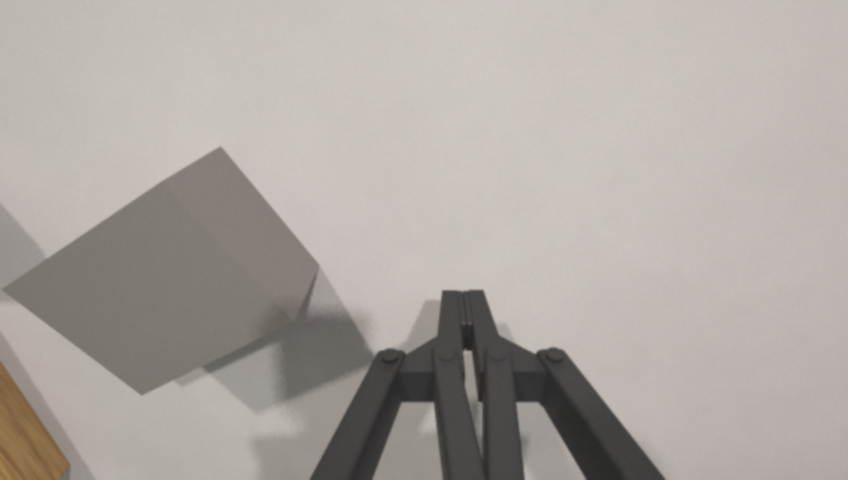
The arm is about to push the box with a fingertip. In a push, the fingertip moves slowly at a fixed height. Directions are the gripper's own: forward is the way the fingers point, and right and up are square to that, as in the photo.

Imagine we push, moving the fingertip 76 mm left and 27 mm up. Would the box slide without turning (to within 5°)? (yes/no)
no

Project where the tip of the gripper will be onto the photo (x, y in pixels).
(226, 237)

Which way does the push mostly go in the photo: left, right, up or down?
left

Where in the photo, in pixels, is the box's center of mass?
(179, 275)

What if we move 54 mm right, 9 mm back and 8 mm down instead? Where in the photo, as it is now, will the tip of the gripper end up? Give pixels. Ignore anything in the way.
(623, 338)
